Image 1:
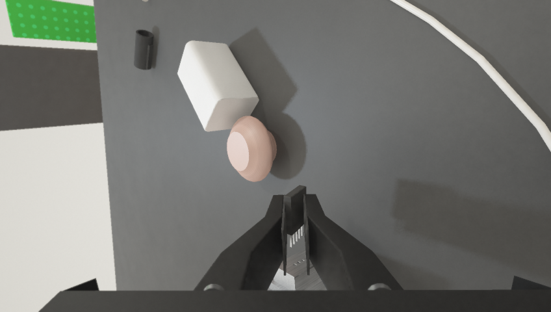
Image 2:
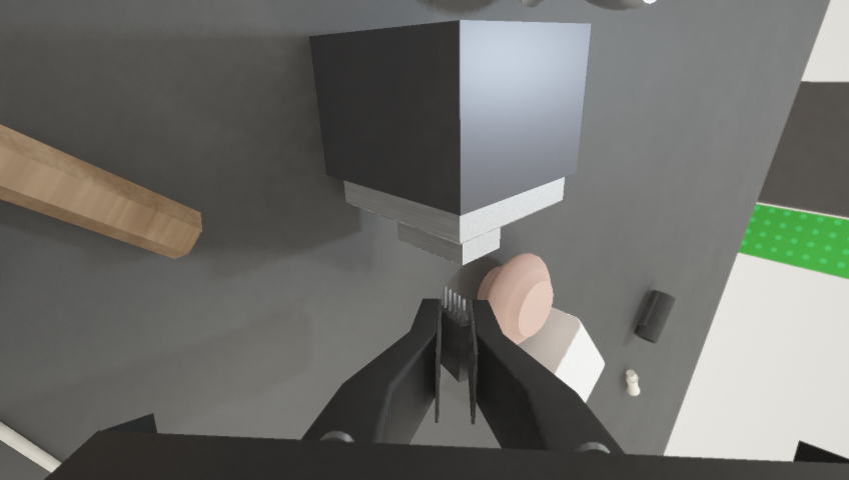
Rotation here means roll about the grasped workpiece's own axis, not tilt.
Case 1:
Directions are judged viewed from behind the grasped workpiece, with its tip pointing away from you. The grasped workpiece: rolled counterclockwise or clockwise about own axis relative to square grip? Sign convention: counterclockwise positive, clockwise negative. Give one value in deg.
-30
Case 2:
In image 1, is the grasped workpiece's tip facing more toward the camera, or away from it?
Away
